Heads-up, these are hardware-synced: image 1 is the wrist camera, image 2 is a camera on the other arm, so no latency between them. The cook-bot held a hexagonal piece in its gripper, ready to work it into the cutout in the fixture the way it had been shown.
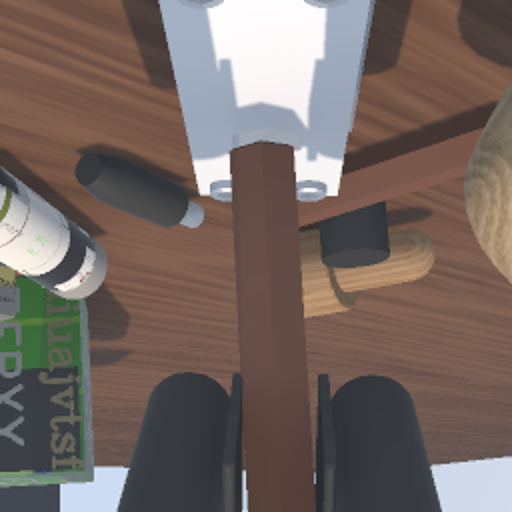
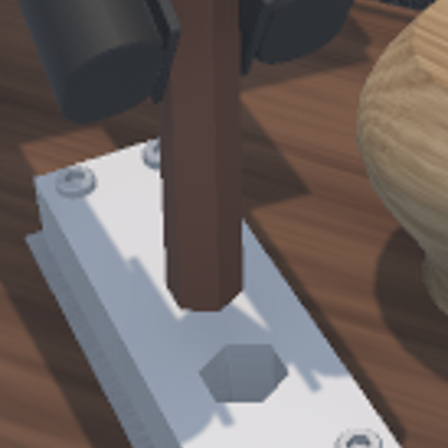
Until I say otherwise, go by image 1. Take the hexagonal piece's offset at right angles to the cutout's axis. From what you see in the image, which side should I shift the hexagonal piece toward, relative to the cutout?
The right

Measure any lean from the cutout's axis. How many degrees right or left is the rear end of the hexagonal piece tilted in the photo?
4.1° right.

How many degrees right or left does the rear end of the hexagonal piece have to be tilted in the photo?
4.1° left.

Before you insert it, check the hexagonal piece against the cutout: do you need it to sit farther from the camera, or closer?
Farther

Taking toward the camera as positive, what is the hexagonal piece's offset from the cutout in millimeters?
12.1 mm
